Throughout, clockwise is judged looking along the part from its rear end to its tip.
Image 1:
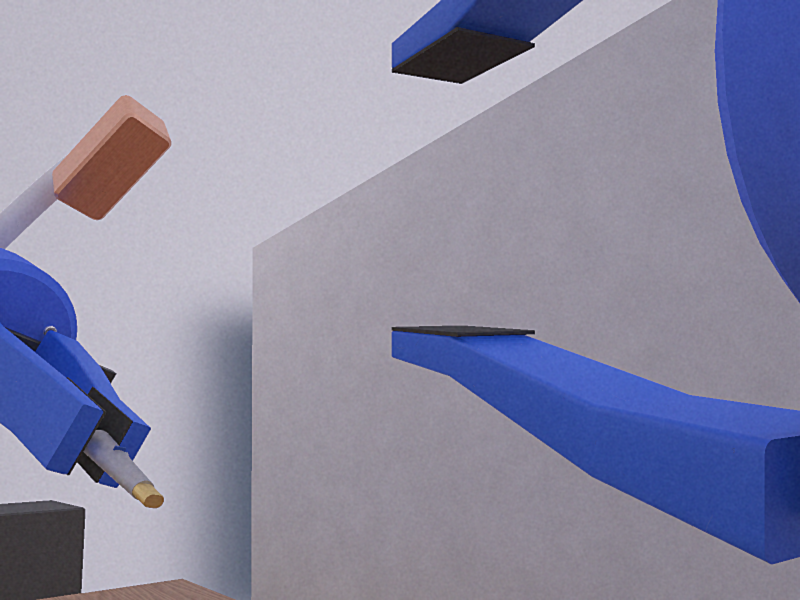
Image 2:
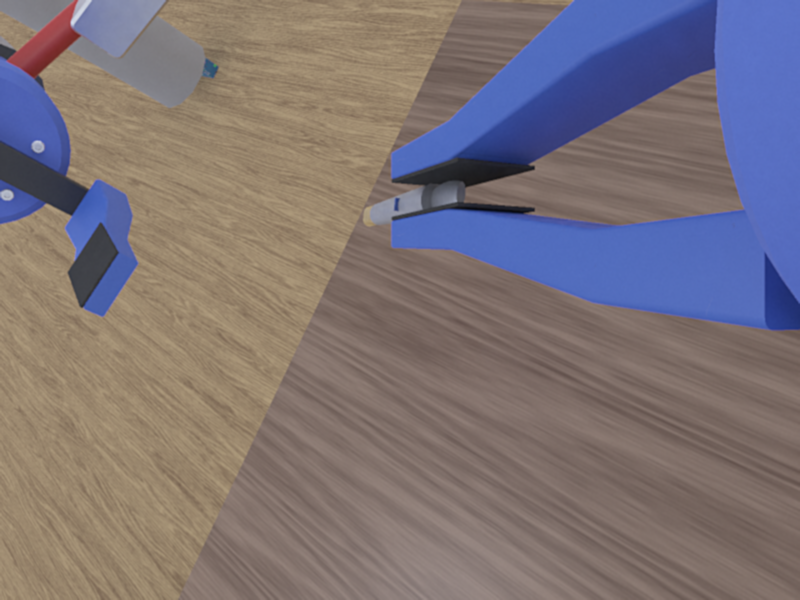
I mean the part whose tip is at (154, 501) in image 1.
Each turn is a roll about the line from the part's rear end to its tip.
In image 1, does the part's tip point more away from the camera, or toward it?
Toward
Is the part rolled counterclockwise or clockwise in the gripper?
Clockwise
